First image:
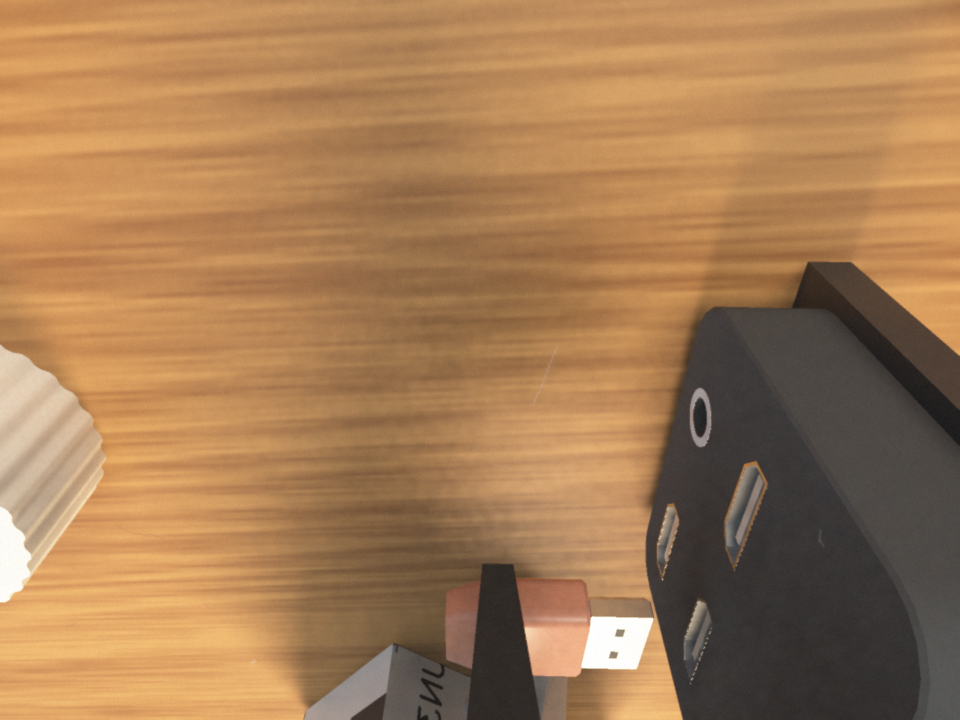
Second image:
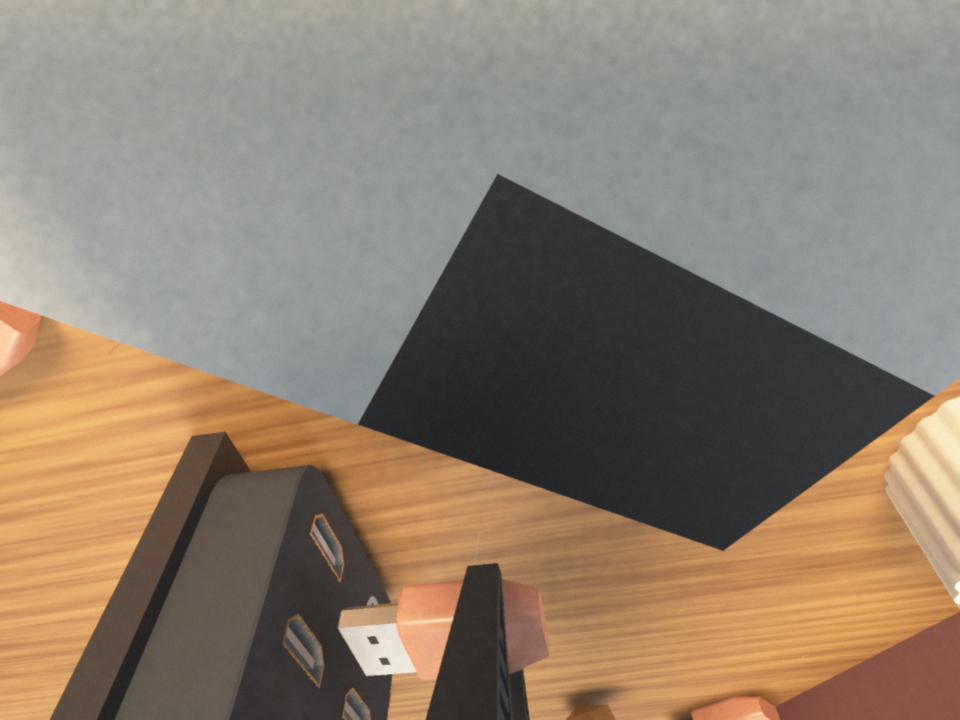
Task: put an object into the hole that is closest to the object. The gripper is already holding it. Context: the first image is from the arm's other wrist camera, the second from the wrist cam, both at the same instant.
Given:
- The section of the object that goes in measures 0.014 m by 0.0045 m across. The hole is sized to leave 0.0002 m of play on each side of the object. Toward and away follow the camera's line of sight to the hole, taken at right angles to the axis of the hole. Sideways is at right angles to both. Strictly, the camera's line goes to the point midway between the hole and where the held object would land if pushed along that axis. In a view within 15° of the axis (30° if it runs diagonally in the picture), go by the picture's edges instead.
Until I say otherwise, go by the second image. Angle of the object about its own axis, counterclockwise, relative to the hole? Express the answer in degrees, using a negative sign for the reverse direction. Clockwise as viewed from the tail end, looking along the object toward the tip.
-3
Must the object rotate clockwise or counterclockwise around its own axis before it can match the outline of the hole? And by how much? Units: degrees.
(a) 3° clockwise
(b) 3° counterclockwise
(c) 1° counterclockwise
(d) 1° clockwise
b
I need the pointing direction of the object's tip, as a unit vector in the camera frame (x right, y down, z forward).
[-0.98, 0.14, 0.12]
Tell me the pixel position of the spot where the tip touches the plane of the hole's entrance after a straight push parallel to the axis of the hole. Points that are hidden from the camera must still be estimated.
x=306, y=642
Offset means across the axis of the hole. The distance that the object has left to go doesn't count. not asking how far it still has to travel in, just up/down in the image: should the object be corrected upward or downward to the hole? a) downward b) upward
a
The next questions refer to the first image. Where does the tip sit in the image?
x=642, y=630
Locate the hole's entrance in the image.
x=695, y=636
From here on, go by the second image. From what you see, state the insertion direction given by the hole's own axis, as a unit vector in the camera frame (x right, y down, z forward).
[-0.98, 0.14, 0.12]
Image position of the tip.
x=354, y=638
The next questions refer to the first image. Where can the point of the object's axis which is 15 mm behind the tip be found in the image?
x=541, y=627
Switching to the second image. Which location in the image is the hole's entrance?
x=305, y=648
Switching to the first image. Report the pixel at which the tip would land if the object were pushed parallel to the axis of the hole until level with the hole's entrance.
x=694, y=631
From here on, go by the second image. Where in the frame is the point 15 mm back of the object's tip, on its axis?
x=450, y=630
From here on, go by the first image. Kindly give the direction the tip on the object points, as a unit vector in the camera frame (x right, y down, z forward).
[1.00, 0.02, 0.00]
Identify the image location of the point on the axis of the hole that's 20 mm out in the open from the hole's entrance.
x=560, y=633
